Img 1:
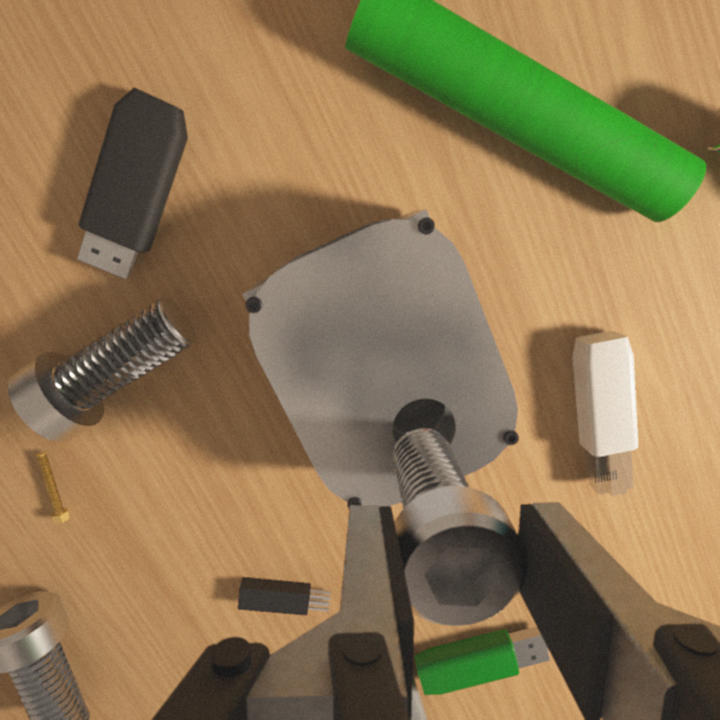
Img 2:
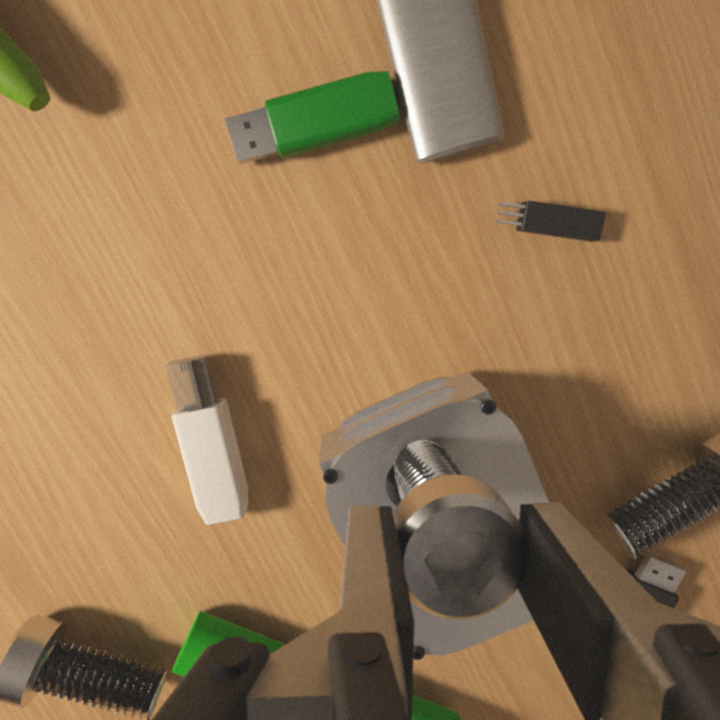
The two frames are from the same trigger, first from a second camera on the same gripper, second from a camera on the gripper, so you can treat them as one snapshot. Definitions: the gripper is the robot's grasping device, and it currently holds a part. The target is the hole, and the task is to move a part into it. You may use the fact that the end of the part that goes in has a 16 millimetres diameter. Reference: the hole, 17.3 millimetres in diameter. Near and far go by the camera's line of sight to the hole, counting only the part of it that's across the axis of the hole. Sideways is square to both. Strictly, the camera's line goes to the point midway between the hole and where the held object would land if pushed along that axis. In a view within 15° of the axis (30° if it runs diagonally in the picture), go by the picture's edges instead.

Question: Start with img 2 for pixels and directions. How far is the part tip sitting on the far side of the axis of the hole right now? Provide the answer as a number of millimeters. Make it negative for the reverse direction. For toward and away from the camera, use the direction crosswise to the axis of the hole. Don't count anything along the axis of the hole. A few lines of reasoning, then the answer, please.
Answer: Img 2: tip at [422, 466], hole at [416, 483]
Img 1: tip at [421, 454], hole at [424, 428]
Let g be the gap along the axis, d the offset away from img 2's camera, and s the offset to the right in img 2
s ≈ 3.1 mm
In img 2 it looks -3.7 mm out along the axis: 0.43 g + 0.9 d - 0.02 s = -3.7
In img 1 it looks 5.9 mm out along the axis: 0.4 g - 0.91 d - 0.05 s = 5.9
Solving: g = 2.8 mm, d = -5.4 mm
So: -5.4

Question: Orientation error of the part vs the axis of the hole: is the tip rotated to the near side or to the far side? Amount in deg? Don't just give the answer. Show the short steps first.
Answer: If it were straight, the part would be seen about 24° from end-on
It's seen about 22° from end-on
Its back end leans 24 - 22 = 2° to the near side, so its tip points to the far side
So: 2 degrees to the far side

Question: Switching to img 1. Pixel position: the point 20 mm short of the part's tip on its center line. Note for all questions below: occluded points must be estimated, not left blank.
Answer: [434, 493]

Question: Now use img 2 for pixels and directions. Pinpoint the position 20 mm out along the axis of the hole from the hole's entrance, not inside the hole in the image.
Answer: [428, 518]

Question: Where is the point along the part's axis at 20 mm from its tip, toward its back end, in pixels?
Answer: [435, 497]

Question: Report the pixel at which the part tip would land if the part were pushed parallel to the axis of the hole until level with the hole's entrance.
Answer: [421, 462]

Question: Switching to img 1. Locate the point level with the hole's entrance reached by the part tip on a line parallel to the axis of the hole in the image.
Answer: [419, 449]
